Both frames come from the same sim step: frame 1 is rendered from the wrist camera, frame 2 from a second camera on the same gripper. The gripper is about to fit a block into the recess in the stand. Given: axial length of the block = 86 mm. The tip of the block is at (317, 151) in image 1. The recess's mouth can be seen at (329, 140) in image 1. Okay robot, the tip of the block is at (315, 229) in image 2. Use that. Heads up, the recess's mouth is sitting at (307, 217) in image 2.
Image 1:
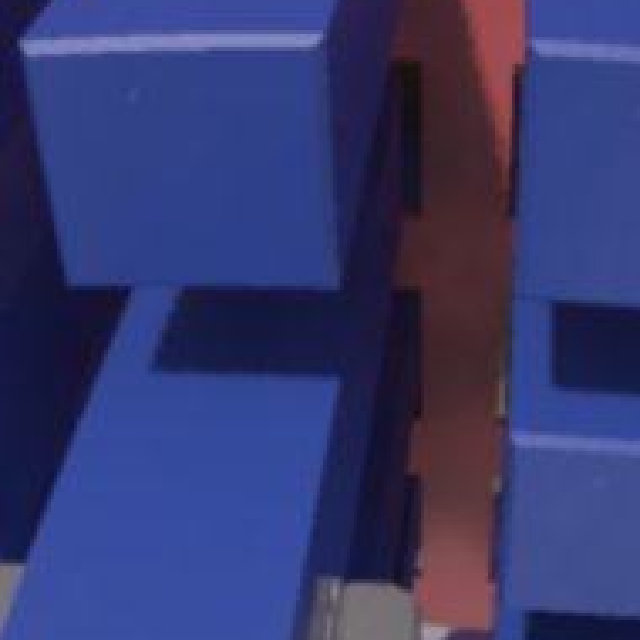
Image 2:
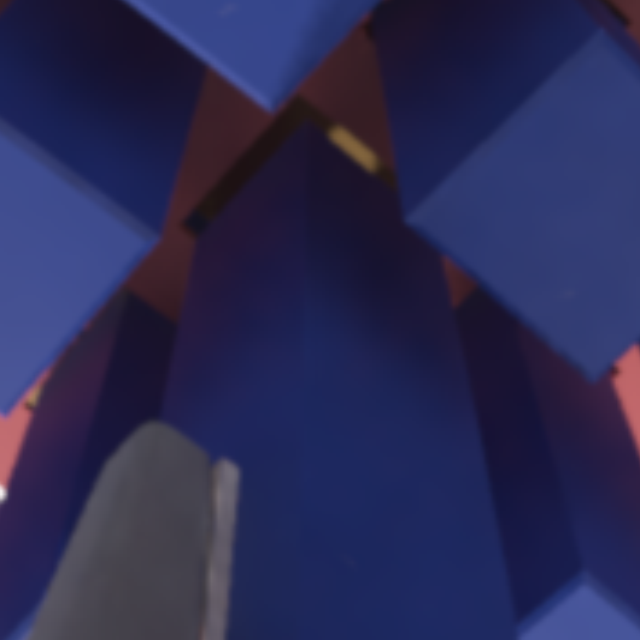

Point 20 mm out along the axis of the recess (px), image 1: (298, 253)
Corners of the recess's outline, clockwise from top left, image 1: (229, 58), (422, 60), (423, 221), (245, 216)
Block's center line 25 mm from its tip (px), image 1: (274, 303)
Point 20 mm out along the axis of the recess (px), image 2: (306, 300)
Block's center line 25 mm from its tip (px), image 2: (315, 342)
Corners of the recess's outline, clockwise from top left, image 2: (298, 92), (439, 210), (316, 333), (176, 226)
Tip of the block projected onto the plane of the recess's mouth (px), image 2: (315, 222)
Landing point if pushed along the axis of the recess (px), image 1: (320, 141)
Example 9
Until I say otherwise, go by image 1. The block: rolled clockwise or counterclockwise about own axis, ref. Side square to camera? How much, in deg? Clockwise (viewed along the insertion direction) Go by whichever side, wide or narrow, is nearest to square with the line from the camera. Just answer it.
17 deg counterclockwise
